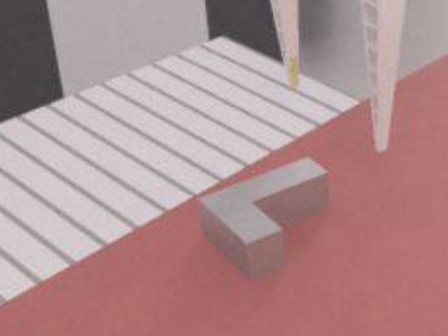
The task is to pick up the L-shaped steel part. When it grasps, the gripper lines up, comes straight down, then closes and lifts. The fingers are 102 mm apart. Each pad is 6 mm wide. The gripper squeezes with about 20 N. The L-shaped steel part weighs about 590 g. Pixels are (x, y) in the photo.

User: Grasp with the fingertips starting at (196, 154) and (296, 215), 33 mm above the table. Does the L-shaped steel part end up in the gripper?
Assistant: No.
